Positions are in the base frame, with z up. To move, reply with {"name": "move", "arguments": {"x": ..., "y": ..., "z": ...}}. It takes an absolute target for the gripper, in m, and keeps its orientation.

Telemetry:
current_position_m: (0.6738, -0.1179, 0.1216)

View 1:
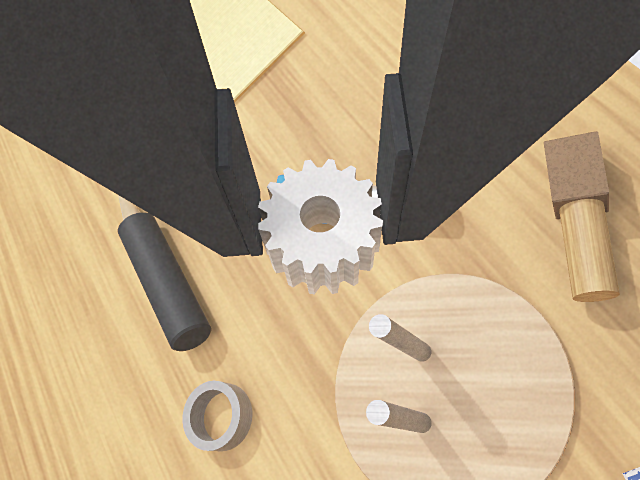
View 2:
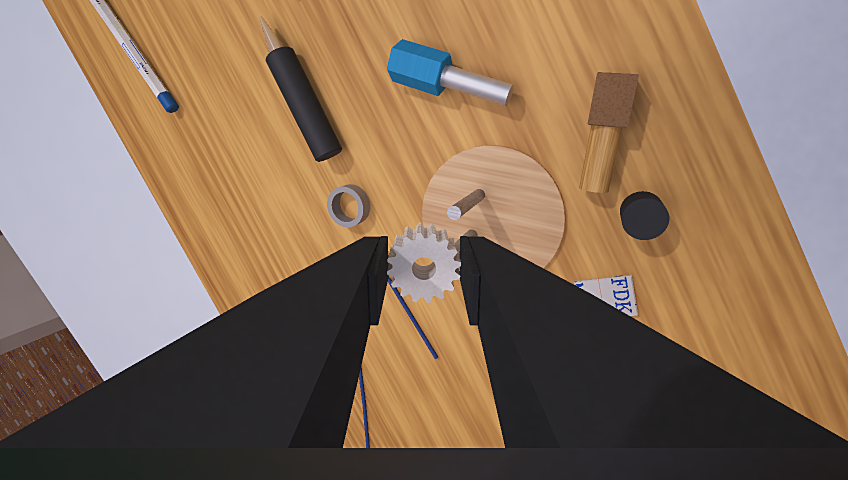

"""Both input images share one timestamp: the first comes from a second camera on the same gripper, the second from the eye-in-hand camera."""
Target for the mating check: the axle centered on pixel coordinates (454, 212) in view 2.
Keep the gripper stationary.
{"name": "move", "arguments": {"x": 0.6738, "y": -0.1179, "z": 0.1216}}
